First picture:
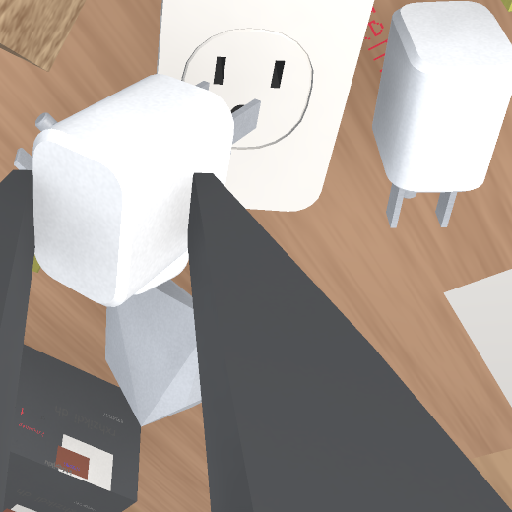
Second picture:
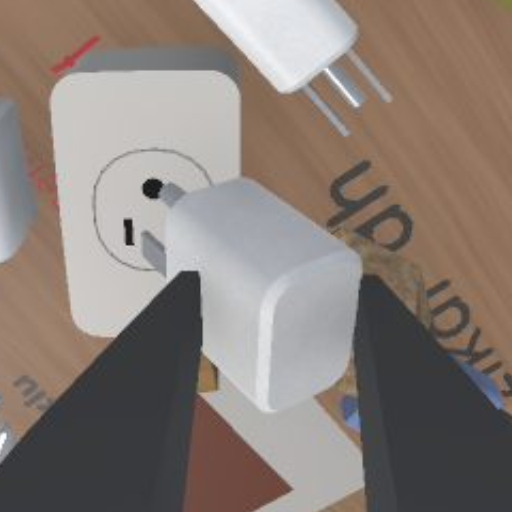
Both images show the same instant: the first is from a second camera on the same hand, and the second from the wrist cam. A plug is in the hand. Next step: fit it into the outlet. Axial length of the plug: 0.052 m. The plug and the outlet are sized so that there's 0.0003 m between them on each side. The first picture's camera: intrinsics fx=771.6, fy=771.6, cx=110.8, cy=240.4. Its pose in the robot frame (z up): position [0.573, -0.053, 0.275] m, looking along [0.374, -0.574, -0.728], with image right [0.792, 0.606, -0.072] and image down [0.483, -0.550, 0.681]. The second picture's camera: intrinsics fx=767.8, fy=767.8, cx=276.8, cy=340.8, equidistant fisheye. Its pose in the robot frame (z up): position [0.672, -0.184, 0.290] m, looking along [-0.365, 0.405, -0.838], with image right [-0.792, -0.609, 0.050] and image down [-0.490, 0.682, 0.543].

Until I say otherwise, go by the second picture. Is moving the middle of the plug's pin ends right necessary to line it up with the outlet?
No
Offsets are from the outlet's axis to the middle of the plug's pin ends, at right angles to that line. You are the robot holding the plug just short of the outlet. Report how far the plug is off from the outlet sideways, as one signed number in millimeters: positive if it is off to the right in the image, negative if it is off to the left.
+3 mm
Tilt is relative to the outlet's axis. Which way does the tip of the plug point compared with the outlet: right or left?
Left
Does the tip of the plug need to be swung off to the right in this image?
Yes.
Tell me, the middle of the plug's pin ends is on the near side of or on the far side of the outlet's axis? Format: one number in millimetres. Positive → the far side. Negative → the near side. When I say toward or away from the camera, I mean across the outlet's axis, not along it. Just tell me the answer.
-4
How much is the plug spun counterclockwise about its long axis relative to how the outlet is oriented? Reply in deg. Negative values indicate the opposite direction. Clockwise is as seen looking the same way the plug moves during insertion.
1
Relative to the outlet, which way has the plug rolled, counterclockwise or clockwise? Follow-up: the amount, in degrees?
Counterclockwise, 1 degree
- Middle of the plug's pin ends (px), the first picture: [227, 124]
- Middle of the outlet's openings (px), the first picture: [245, 92]
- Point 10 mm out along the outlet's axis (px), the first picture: [247, 117]
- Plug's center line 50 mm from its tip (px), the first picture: [81, 221]
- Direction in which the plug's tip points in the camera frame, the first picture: [0.62, -0.44, 0.65]
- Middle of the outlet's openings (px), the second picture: [154, 212]
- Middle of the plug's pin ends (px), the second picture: [167, 214]
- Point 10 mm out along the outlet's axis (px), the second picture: [150, 229]
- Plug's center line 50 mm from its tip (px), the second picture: [308, 334]
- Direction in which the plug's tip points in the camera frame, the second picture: [-0.60, -0.54, 0.60]
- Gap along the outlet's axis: 9 mm
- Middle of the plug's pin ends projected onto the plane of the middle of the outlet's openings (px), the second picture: [170, 200]
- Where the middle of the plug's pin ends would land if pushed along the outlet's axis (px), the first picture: [225, 102]
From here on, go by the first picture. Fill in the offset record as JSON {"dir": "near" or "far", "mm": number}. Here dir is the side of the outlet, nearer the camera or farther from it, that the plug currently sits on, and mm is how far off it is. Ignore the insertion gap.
{"dir": "far", "mm": 2}
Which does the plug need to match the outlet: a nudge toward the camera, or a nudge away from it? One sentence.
It needs a nudge toward the camera.
